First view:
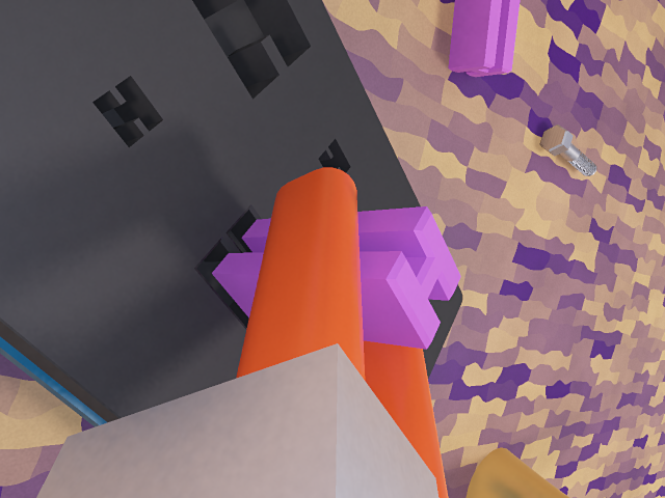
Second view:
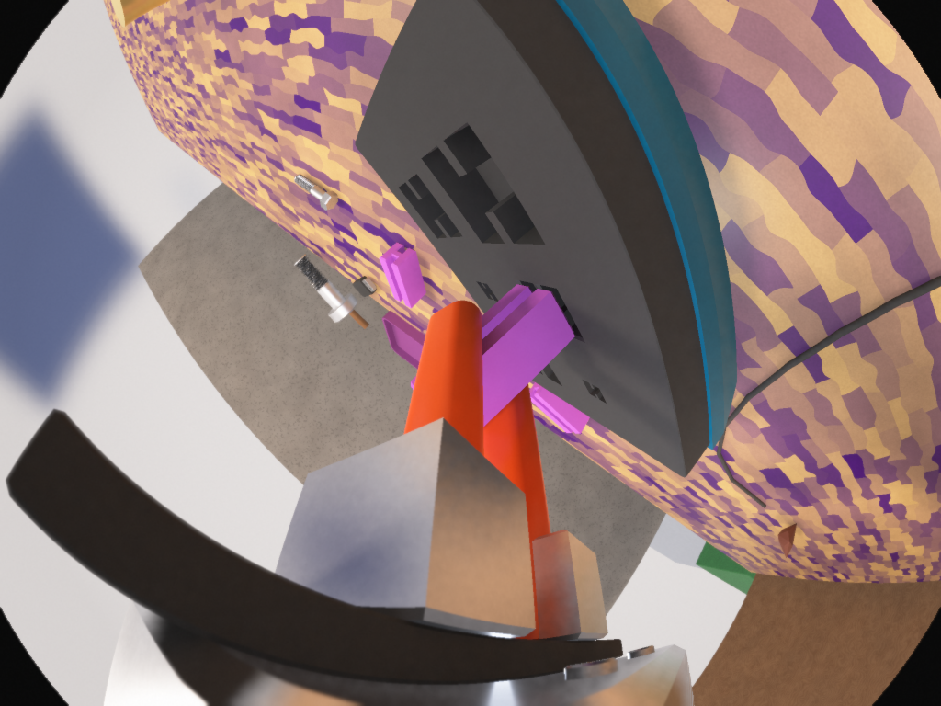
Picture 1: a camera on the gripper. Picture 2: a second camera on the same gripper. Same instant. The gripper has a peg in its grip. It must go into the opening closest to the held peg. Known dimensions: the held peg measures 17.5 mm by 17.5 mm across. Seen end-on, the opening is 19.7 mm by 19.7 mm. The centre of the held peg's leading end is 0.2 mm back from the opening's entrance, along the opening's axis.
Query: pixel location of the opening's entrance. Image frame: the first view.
(250, 268)
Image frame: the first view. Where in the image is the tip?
(253, 272)
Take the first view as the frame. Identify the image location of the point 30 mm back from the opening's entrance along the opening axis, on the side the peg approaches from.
(350, 269)
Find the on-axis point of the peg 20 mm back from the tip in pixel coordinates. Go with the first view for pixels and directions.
(316, 274)
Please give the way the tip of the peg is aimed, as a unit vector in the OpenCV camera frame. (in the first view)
[-0.76, 0.01, 0.66]
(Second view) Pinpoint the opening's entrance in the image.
(549, 310)
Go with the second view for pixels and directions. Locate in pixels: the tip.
(547, 307)
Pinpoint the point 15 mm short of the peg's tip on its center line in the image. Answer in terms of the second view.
(513, 339)
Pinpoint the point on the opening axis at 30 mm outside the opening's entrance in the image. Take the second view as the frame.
(480, 376)
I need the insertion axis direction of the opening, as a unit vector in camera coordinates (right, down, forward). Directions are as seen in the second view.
[0.72, -0.68, 0.12]
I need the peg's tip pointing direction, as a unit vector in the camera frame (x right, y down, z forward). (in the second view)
[0.73, -0.67, 0.12]
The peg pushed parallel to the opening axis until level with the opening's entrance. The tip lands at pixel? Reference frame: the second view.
(548, 307)
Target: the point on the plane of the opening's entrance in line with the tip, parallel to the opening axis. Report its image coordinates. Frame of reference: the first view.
(253, 272)
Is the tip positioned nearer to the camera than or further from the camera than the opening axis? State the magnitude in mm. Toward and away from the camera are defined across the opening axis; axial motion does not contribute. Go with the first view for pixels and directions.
1 mm further
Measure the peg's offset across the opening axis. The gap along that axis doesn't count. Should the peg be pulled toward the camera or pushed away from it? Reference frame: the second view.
pushed
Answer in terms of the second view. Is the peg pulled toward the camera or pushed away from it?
pulled
